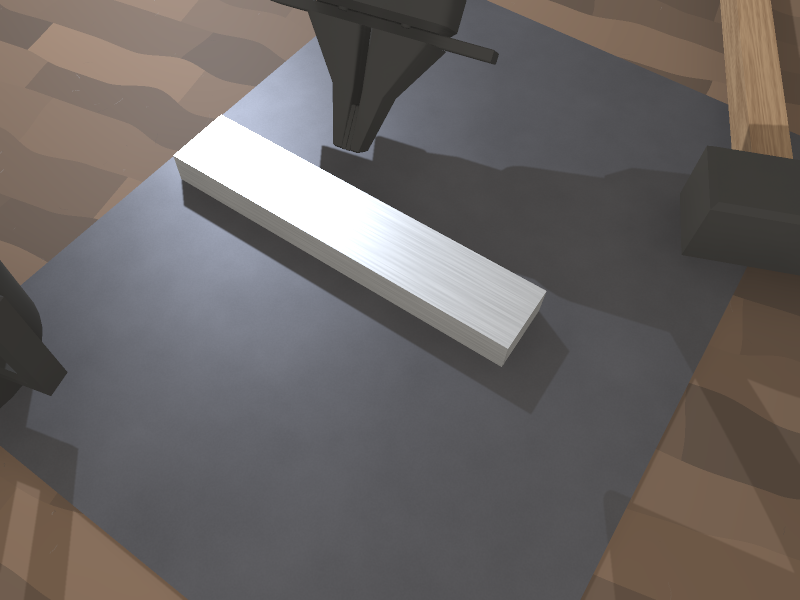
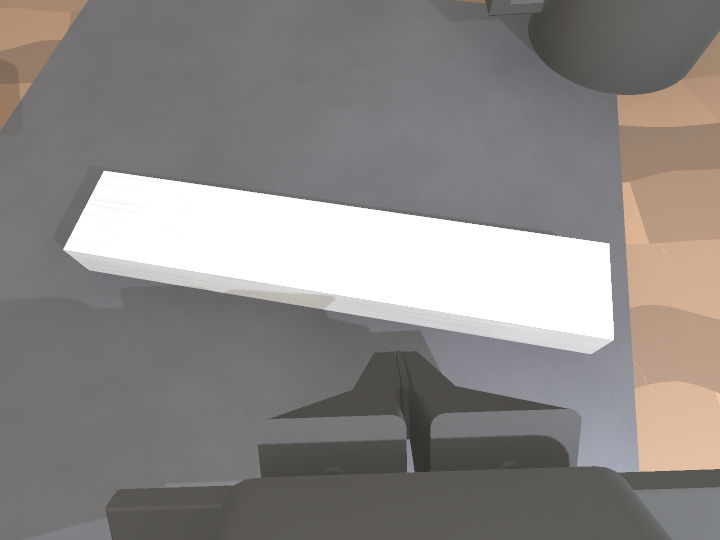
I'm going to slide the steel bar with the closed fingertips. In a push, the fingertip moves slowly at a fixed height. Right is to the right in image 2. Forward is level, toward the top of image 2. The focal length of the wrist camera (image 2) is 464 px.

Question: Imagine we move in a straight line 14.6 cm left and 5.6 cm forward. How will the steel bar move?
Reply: It slides along with almost no turn.
